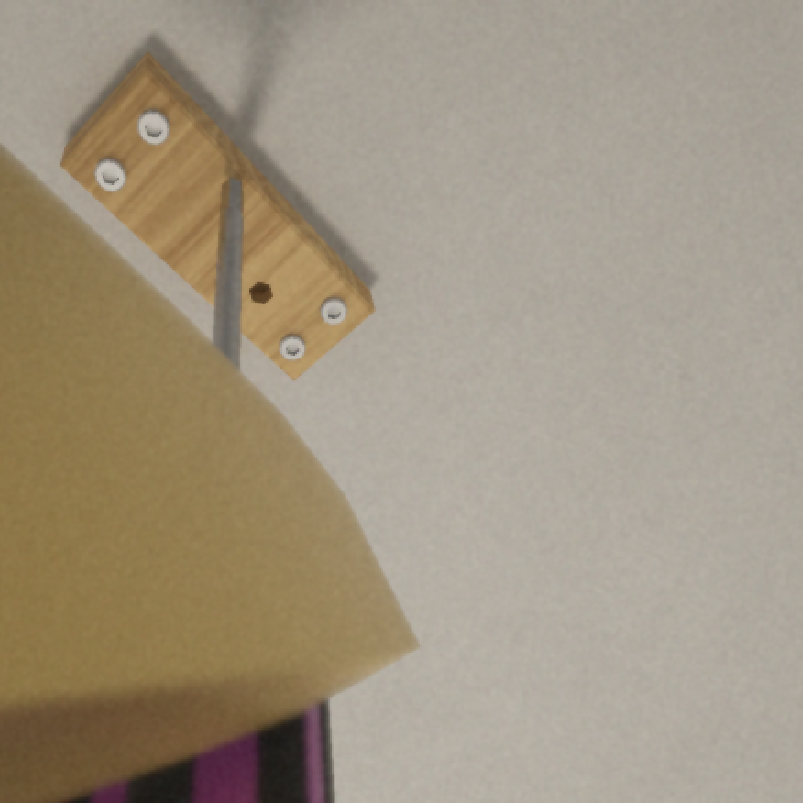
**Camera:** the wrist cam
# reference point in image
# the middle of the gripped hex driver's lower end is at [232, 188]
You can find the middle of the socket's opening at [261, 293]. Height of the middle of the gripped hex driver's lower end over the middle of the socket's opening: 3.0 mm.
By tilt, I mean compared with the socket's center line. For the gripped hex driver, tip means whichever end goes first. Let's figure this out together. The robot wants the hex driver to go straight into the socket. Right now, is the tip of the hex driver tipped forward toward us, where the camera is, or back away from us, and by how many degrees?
Forward toward us, 2.3 degrees.
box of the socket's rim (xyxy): [249, 281, 272, 304]
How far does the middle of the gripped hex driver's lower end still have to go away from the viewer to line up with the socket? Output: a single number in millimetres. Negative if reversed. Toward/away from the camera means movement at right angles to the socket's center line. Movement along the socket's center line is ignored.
17.9
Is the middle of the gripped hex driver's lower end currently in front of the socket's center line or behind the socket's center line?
in front
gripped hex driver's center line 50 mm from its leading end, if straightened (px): [241, 364]
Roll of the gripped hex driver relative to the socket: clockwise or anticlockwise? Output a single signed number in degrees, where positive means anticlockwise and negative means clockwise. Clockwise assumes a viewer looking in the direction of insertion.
-4.2
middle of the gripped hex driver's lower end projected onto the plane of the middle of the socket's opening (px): [232, 180]
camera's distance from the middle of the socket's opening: 17.3 cm
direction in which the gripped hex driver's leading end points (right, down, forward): [-0.08, -0.76, 0.65]
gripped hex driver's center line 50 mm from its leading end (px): [224, 380]
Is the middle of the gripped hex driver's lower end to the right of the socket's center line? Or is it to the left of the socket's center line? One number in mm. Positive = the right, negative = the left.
-3.3
